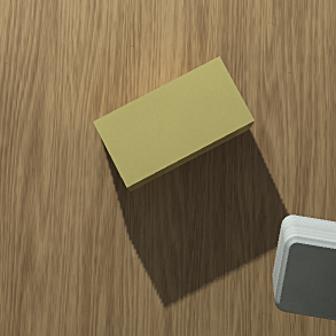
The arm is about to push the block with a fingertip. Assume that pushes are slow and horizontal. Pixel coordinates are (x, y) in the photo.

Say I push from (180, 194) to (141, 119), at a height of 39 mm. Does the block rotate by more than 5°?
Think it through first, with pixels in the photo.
In the photo, it goes mostly up.
The center of mass is at (174, 125).
The push's line passes left of the center of mass.
Pushing up, left of the center of mass, turns it clockwise.
Answer: Yes
